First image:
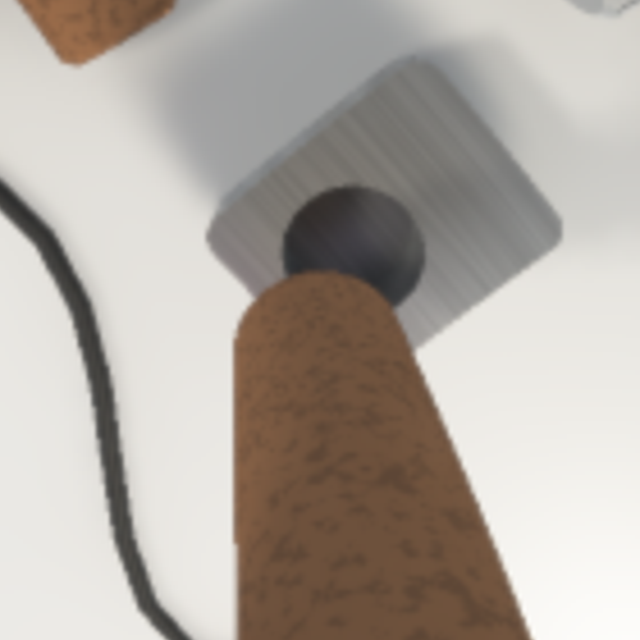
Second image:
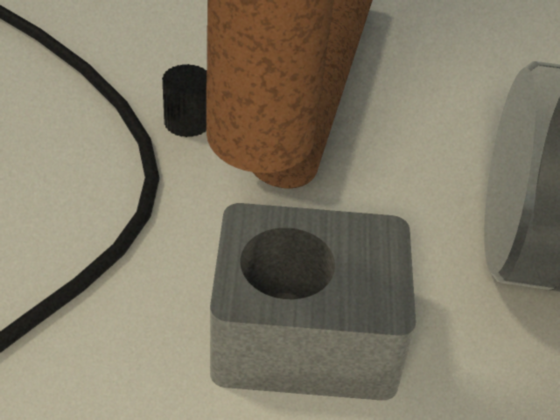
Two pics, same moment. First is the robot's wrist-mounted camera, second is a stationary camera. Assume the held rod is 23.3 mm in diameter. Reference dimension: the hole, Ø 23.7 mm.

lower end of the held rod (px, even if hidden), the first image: [318, 349]
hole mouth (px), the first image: [353, 254]
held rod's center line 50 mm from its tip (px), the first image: [352, 507]
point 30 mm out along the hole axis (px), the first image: [362, 293]
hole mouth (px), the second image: [287, 262]
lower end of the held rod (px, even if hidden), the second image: [260, 139]
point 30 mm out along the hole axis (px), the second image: [296, 174]
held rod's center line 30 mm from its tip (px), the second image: [268, 28]
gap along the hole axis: 39.5 mm
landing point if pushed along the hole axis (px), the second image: [253, 260]
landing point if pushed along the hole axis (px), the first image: [315, 286]

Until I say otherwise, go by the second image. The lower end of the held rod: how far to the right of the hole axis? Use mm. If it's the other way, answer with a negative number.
-8.5

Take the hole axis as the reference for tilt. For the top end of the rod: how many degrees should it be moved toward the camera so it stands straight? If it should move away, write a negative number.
-4°

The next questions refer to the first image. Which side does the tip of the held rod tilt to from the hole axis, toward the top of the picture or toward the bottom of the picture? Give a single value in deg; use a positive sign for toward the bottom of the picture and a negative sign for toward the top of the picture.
-2
